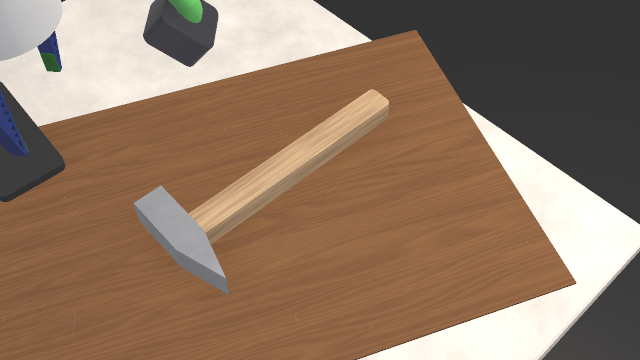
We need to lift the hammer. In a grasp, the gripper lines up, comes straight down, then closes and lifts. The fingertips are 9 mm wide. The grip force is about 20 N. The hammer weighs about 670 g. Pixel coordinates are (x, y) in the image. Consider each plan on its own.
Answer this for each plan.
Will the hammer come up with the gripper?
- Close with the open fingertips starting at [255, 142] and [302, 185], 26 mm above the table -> No.
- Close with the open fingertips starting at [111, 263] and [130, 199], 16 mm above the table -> No.
